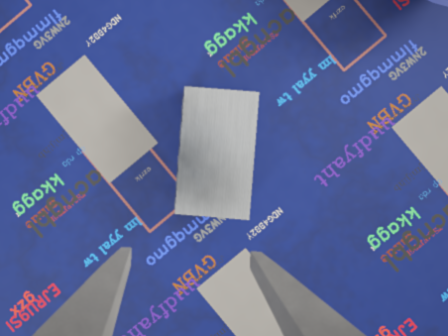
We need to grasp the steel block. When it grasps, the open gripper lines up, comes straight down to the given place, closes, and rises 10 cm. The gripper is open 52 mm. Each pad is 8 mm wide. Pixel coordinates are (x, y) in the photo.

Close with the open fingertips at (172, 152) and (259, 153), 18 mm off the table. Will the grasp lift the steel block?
Yes
